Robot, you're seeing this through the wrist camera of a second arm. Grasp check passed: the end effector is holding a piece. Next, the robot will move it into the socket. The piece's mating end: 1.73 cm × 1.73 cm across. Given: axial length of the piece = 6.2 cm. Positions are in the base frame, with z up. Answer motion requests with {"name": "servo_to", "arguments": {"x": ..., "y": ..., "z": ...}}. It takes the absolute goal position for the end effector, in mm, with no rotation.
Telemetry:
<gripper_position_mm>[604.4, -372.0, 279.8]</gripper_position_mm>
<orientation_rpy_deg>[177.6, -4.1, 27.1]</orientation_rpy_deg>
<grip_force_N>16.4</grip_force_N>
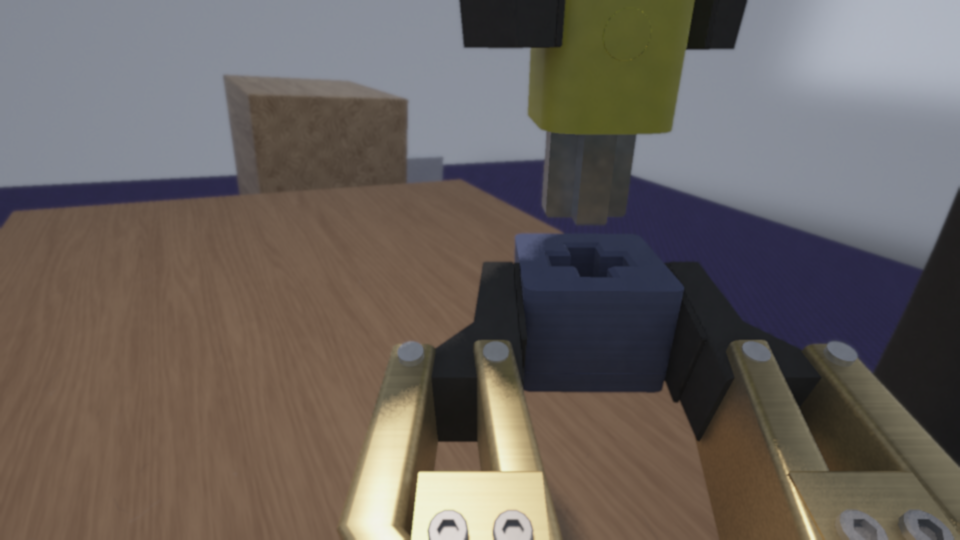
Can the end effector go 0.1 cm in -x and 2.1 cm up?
{"name": "servo_to", "arguments": {"x": 603.4, "y": -372.0, "z": 300.8}}
